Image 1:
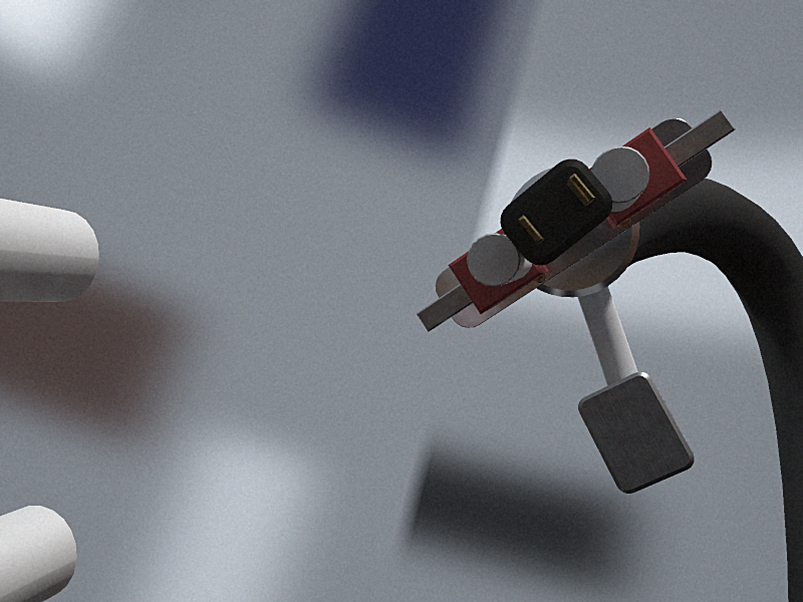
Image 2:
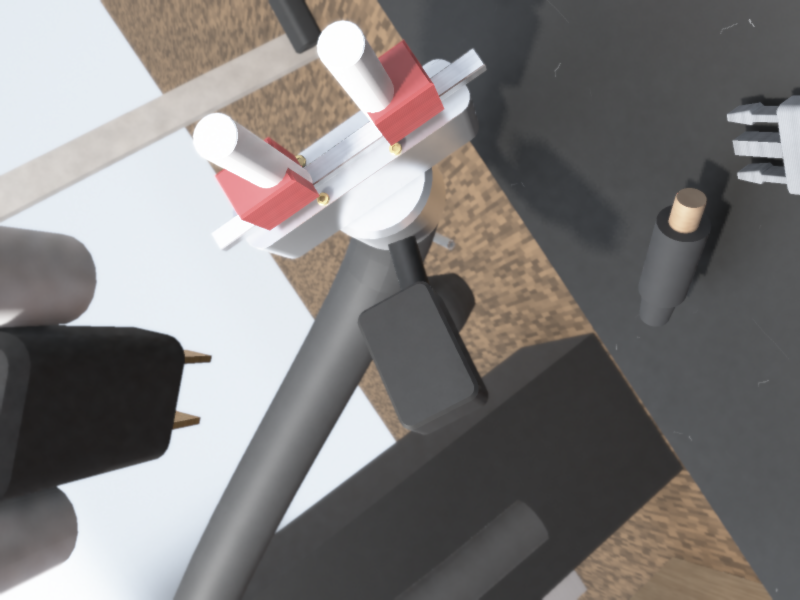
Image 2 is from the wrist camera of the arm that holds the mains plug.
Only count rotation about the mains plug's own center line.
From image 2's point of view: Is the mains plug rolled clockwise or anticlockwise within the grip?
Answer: Clockwise
